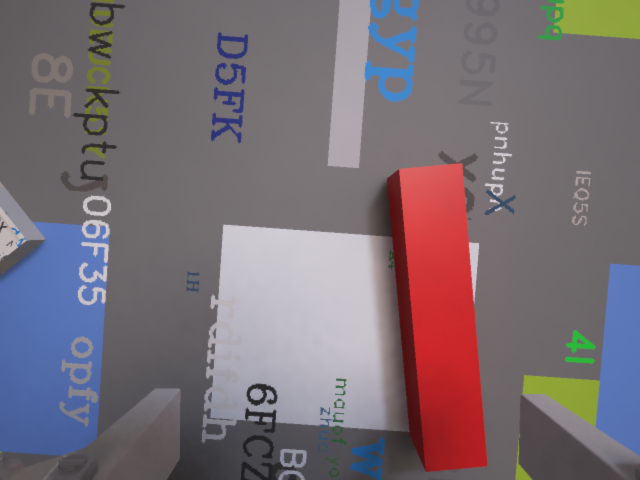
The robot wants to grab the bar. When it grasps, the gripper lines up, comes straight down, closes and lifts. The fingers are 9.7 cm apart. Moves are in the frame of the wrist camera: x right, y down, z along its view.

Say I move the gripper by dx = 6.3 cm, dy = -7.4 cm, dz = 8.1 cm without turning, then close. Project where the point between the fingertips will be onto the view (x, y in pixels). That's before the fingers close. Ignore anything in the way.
[468, 197]

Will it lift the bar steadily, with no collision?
Yes.
